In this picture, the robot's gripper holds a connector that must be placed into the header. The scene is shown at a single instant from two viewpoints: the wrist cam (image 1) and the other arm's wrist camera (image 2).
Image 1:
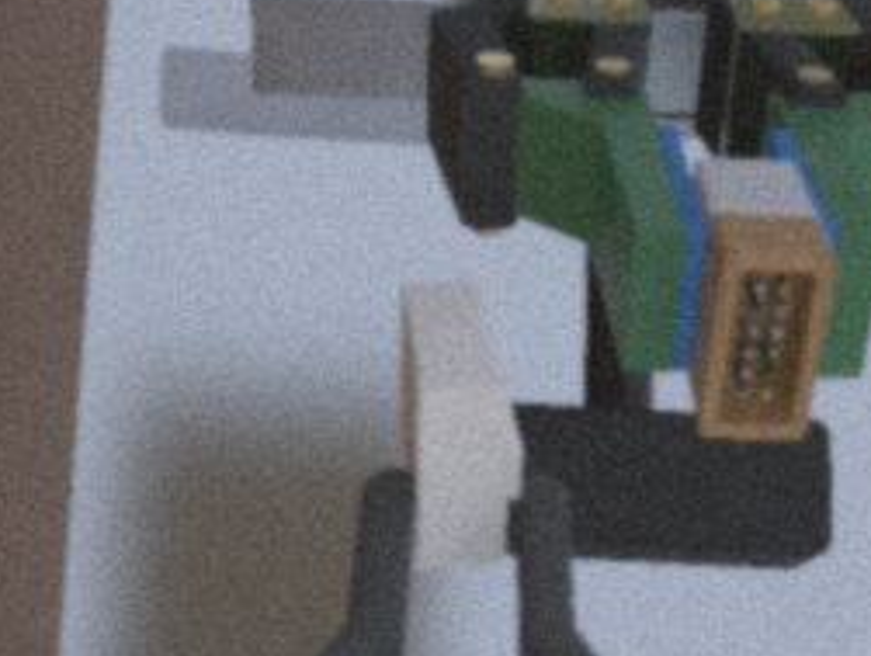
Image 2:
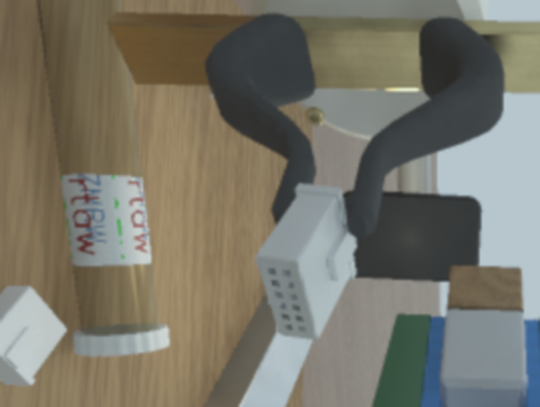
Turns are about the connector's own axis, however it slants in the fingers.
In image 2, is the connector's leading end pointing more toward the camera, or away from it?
Toward
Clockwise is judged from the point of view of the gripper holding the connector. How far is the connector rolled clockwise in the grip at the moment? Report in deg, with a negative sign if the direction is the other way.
0
